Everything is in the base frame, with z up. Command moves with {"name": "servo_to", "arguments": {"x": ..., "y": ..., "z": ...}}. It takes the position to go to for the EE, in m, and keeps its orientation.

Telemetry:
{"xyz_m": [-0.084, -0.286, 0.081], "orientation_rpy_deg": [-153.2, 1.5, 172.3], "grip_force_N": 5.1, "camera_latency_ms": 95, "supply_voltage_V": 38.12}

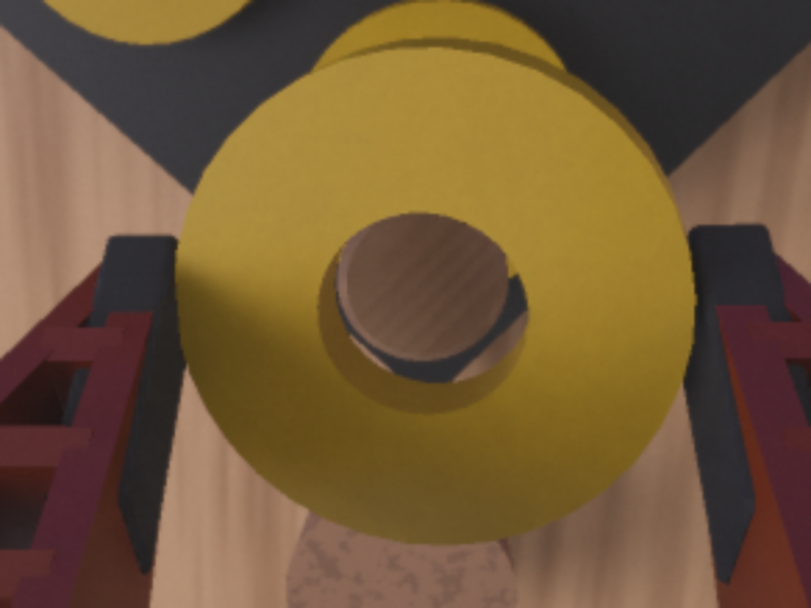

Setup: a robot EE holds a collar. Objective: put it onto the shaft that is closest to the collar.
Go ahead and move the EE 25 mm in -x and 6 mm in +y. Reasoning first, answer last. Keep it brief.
Now at [-0.084, -0.286, 0.081]
Move by [-0.025, 0.006, 0.000]
x: -0.084 - 0.025 = -0.109
y: -0.286 + 0.006 = -0.280
z: 0.081 + 0.000 = 0.081
Answer: {"name": "servo_to", "arguments": {"x": -0.109, "y": -0.280, "z": 0.081}}
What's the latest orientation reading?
[-153.2, 1.5, 172.3]
